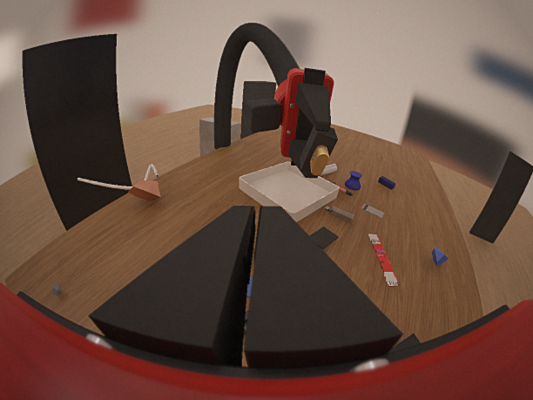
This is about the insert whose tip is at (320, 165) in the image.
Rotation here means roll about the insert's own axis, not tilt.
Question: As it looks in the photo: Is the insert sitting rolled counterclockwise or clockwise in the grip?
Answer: clockwise
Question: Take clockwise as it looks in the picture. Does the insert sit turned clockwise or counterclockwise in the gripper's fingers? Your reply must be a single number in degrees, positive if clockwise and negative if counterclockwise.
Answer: +11
